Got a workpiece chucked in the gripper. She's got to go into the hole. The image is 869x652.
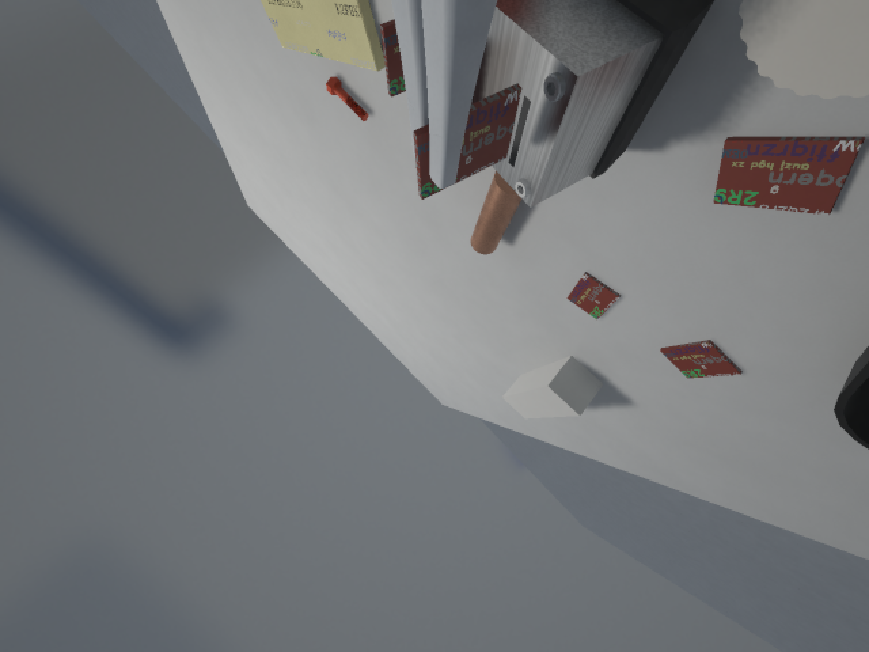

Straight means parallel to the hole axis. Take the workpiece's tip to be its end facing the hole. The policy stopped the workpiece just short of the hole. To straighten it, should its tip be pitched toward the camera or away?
Its tip should be pitched away from the camera.
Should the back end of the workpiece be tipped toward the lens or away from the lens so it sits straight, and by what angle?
Toward the lens, 4°
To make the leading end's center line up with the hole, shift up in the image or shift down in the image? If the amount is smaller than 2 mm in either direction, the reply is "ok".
down
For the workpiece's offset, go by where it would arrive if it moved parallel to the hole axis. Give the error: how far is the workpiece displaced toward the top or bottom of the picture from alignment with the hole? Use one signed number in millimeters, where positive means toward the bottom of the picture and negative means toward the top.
-3.7 mm
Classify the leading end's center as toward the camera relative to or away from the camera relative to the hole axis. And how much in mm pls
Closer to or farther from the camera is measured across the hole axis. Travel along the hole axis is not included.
10.8 mm toward
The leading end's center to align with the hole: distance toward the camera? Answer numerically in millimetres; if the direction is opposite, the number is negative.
-10.8
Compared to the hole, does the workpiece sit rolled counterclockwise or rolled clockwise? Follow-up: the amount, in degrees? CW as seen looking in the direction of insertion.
2 degrees clockwise
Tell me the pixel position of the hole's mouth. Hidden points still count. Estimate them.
(518, 135)
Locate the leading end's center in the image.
(512, 124)
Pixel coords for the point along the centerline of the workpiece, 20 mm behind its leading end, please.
(454, 152)
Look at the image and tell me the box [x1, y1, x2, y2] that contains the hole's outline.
[508, 95, 531, 168]
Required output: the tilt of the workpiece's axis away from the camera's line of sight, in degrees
59
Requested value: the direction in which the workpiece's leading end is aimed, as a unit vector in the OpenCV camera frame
[0.86, -0.48, 0.15]
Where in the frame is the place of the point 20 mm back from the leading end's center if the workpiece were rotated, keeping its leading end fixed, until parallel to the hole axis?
(456, 151)
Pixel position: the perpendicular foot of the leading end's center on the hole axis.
(497, 145)
